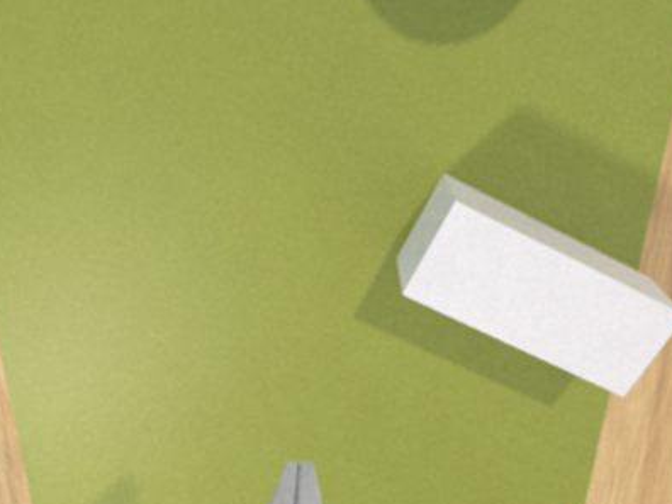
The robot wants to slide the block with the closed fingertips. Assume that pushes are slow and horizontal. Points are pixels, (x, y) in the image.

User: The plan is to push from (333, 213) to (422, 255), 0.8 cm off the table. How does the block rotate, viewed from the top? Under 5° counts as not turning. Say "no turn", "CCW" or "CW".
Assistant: no turn
